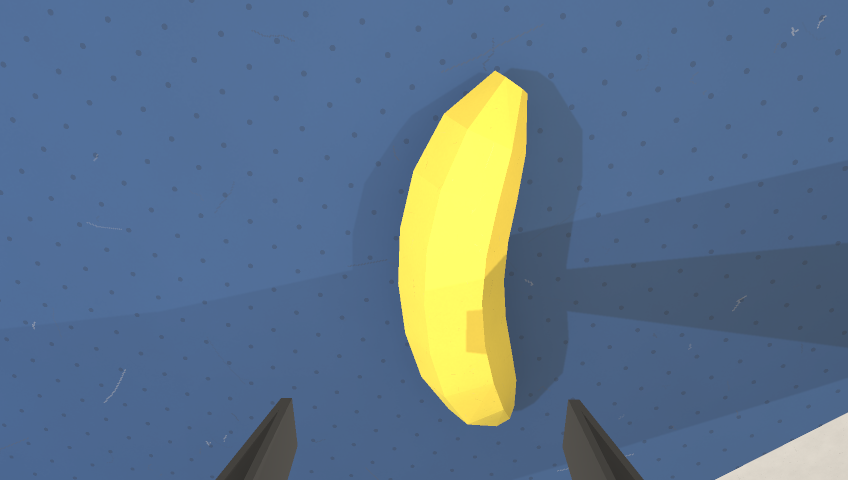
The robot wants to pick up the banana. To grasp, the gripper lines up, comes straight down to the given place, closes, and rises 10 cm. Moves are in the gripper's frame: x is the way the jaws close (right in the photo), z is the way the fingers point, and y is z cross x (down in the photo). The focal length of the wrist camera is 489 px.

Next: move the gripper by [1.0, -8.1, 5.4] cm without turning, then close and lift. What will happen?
The fingers miss it, and close on air.

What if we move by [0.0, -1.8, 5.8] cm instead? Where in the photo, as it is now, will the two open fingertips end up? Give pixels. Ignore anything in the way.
[334, 255] and [524, 255]
